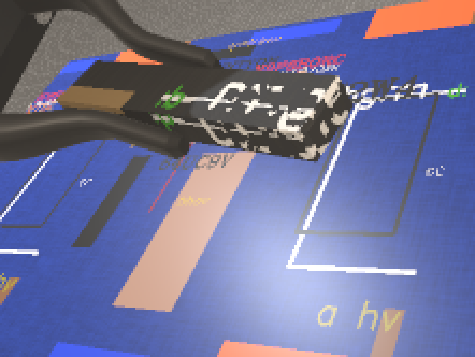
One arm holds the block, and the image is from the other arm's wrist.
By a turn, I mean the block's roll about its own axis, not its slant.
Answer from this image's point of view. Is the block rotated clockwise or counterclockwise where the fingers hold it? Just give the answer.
clockwise
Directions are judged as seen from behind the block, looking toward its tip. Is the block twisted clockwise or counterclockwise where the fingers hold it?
counterclockwise
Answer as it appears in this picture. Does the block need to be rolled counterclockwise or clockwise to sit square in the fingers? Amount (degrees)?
19 degrees counterclockwise
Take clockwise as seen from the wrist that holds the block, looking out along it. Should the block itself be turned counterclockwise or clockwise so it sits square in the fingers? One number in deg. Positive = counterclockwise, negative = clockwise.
-19
